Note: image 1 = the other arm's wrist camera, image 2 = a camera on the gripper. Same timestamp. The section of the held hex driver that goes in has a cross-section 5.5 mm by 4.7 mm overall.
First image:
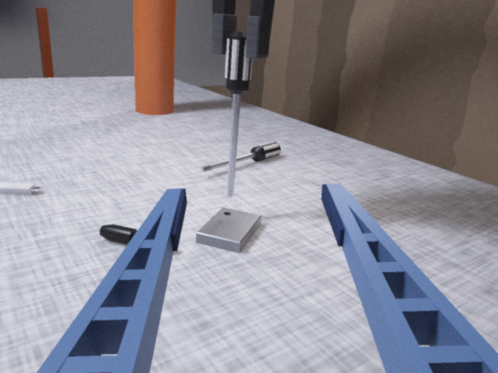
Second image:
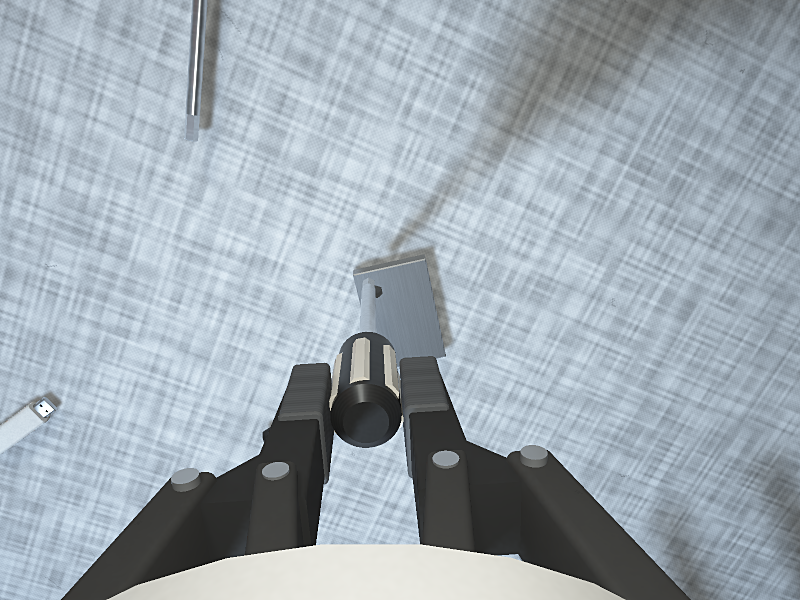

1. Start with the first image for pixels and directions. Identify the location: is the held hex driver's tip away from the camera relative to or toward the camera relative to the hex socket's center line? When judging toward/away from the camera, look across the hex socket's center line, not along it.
Away

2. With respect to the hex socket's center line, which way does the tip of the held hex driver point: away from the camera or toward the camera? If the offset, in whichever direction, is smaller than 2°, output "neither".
neither

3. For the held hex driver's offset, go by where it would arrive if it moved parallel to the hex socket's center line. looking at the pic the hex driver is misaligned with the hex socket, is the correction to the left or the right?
to the left

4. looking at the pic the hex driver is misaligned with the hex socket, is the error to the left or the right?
to the right
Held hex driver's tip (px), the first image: (230, 195)
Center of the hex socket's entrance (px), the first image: (227, 213)
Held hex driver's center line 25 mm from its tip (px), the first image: (232, 164)
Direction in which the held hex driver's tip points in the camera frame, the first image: [-0.07, 0.93, 0.37]
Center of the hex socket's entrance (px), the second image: (376, 291)
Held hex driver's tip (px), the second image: (368, 283)
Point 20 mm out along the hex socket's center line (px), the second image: (376, 306)
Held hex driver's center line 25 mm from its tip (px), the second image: (368, 301)
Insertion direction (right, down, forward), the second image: [-0.05, -0.31, 0.95]
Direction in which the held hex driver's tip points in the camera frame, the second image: [-0.05, -0.29, 0.96]
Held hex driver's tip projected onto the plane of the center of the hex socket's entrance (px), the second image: (368, 276)
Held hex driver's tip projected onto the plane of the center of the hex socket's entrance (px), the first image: (229, 209)

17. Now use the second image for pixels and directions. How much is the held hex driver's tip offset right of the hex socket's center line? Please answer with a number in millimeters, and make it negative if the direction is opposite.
-3.1
